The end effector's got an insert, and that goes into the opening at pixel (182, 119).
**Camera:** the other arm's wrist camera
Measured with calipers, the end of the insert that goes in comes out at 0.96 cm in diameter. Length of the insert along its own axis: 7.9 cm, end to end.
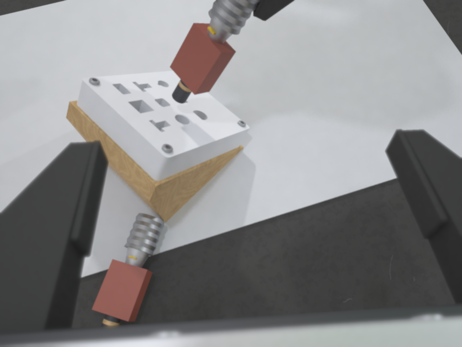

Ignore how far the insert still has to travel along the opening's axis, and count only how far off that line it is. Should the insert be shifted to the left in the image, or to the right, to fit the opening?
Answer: It should be shifted to the right.
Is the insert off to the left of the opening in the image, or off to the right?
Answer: It's off to the left.
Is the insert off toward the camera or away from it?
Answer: away
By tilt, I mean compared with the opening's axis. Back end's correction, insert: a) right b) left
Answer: b
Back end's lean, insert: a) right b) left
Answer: a
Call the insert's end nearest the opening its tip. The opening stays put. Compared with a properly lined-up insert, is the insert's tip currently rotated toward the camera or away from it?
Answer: The tip is rotated 6° away from the camera.
